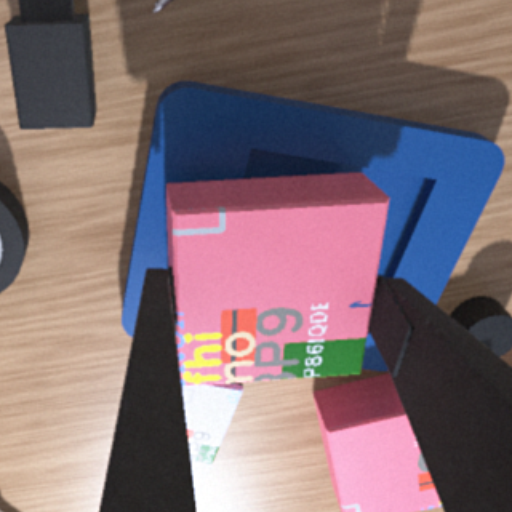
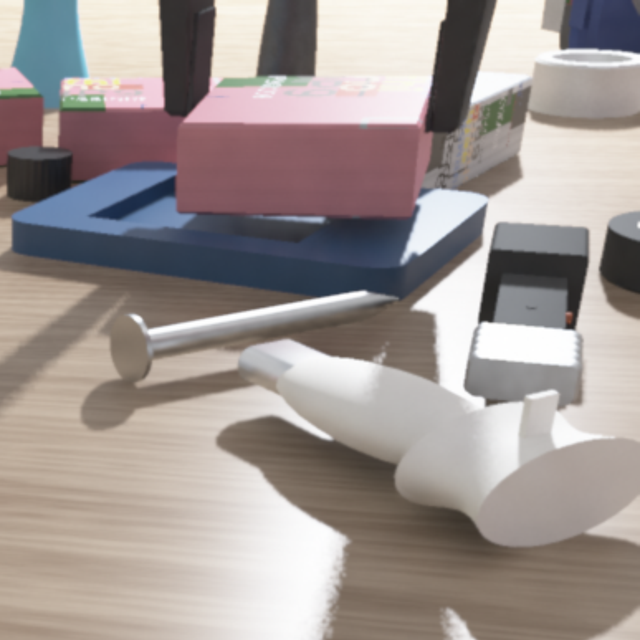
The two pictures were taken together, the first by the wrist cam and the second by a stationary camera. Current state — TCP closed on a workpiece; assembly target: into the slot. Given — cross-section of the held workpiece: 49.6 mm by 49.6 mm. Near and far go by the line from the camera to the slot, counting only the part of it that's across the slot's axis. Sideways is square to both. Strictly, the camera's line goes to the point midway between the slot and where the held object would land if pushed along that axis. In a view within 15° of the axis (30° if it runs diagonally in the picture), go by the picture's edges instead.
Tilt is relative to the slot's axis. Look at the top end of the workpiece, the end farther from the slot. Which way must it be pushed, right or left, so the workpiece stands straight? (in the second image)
Right

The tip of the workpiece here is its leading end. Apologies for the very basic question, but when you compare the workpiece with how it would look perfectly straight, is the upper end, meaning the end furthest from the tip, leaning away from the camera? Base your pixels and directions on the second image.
No

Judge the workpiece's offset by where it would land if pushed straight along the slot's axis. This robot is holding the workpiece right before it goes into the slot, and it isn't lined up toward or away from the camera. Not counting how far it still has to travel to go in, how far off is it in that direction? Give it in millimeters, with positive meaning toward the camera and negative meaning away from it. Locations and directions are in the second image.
+1.0 mm

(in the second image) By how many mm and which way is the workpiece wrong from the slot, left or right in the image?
16.4 mm right

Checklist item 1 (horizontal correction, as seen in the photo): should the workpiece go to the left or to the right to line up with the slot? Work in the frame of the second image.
Left
